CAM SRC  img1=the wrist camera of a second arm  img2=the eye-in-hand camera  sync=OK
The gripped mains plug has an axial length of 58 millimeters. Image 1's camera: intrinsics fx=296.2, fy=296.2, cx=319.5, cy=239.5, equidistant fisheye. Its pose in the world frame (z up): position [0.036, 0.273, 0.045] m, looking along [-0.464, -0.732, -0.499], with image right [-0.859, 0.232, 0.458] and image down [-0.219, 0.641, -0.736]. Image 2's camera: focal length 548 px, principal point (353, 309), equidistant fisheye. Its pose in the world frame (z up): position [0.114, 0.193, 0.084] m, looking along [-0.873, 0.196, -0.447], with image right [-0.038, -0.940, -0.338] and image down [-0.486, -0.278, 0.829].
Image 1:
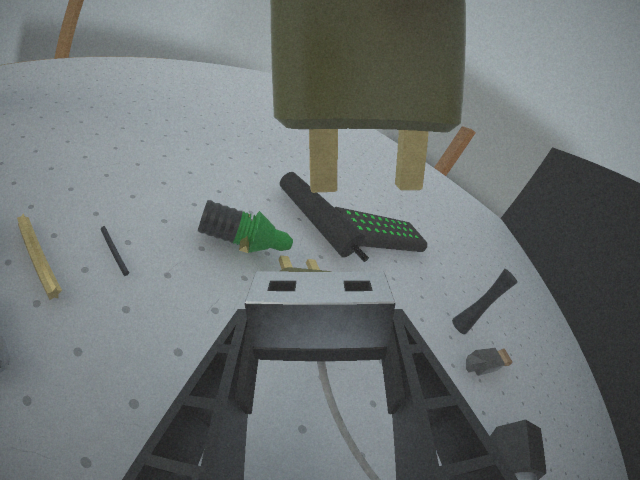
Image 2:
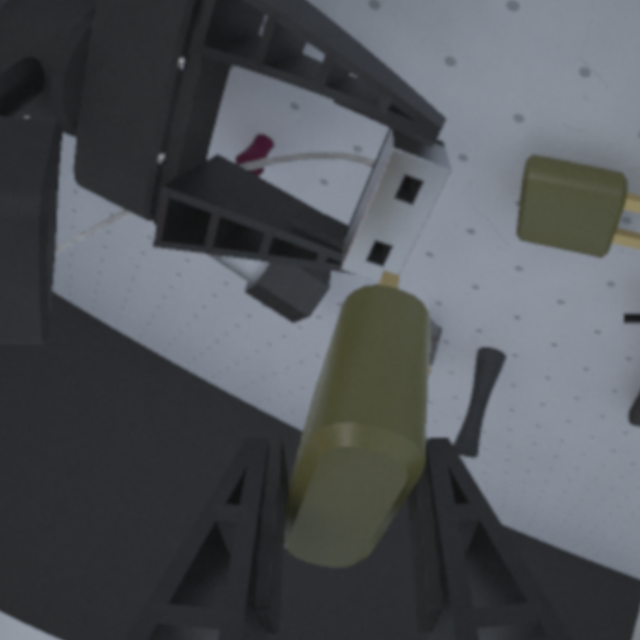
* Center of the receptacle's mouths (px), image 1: (319, 285)
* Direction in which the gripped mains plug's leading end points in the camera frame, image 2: [0.13, -0.58, 0.81]
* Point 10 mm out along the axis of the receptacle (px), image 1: (319, 255)
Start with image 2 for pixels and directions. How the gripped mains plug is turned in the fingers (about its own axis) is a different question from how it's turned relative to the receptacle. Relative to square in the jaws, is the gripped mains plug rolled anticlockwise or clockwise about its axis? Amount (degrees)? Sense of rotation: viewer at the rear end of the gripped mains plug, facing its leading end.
Clockwise, 15 deg
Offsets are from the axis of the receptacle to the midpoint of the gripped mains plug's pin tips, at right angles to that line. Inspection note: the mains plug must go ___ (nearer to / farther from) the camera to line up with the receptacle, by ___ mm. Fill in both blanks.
Nearer to, 10.8 mm
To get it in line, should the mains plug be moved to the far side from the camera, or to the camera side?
To the camera side, 10.8 mm.
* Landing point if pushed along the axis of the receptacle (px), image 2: (376, 255)
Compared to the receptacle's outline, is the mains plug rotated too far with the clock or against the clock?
against
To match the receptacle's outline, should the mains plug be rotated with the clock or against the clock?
with
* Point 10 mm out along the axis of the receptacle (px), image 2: (394, 240)
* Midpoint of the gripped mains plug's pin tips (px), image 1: (367, 188)
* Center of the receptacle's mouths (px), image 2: (393, 222)
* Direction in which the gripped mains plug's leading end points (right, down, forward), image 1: [0.01, 0.87, 0.50]
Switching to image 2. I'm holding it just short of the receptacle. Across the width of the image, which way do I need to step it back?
To the right.
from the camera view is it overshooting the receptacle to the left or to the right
to the left
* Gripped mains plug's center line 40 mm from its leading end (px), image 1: (371, 24)
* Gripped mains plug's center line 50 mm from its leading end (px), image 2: (346, 481)
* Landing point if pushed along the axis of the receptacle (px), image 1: (360, 286)
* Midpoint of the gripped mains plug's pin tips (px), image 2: (374, 317)
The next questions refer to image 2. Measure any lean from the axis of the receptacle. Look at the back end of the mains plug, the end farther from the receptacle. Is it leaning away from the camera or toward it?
Toward it
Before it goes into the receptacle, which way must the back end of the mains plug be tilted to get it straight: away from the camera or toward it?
The back end must be tilted 3° away from the camera.
